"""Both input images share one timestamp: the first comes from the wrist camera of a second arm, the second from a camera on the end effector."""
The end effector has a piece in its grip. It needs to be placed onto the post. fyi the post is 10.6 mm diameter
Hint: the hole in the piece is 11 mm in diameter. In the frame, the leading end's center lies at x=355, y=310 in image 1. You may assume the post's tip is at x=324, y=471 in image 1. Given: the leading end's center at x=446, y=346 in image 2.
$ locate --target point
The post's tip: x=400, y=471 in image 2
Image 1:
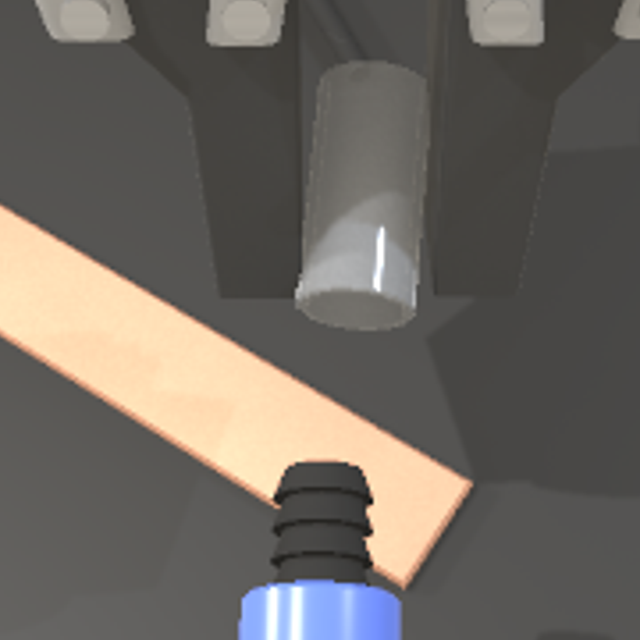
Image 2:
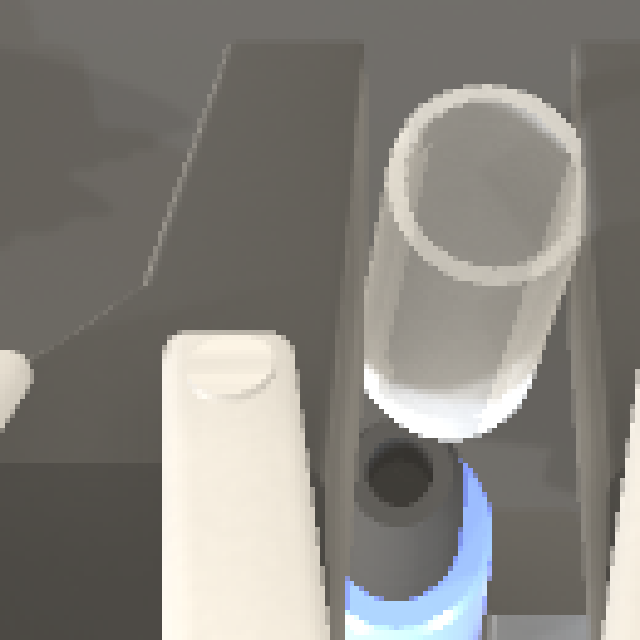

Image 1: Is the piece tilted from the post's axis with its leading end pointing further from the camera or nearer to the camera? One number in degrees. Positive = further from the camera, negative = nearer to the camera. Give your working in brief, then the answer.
Leading end at x=355, y=310
20 mm back along its center line: x=370, y=148
If it were straight, that would be at x=357, y=150
The difference has a component of 3.6 px nearer to the camera
At about 4.16 px/mm, that's 3.6 / 4.16 = 0.9 mm
Its tail end leans asin(0.9 / 20) = 3° that way, so its leading end points further from the camera
Final answer: 3
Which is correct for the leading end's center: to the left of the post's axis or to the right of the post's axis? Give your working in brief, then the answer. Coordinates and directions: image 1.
Leading end at x=355, y=310, post at x=324, y=471
Gap along the axis ≈ 18.9 mm
Pushed straight on, it lands at x=352, y=476
Its miss has a component of 28.5 px to the right
Scale that way ≈ 9.54 px/mm
Offset = 28.5 / 9.54 = 3.0 mm
Final answer: Right
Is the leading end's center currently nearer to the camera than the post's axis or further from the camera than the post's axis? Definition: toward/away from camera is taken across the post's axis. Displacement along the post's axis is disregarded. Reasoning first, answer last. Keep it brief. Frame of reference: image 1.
Image 1: leading end at x=355, y=310, post at x=324, y=471
Image 2: leading end at x=446, y=346, post at x=400, y=471
Let g be the gap along the axis, d the offset away from image 1's camera, and s the offset to the right in image 1
s ≈ 3.0 mm
In image 1 it looks 17.7 mm out along the axis: 0.96 g - 0.28 d = 17.7
In image 2 it looks 8.2 mm out along the axis: 0.34 g + 0.94 d = 8.2
Solving: g = 19.0 mm, d = 1.9 mm
Final answer: Further
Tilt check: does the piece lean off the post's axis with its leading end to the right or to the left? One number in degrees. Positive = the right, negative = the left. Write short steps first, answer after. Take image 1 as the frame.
Leading end at x=355, y=310
20 mm back along its center line: x=370, y=148
If it were straight, that would be at x=357, y=150
The difference has a component of 12.3 px to the right
At about 8.67 px/mm, that's 12.3 / 8.67 = 1.4 mm
Its tail end leans asin(1.4 / 20) = 4° that way, so its leading end points to the left
Final answer: -4
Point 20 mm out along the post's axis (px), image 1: x=328, y=294
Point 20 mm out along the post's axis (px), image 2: x=404, y=364
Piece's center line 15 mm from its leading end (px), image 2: x=469, y=262
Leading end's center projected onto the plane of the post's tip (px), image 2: x=438, y=448
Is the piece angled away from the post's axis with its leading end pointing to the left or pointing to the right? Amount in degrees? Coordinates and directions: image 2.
Left, 4°
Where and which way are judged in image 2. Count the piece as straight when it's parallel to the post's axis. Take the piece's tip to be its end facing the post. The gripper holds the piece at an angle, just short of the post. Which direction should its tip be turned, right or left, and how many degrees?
Right, 4 degrees
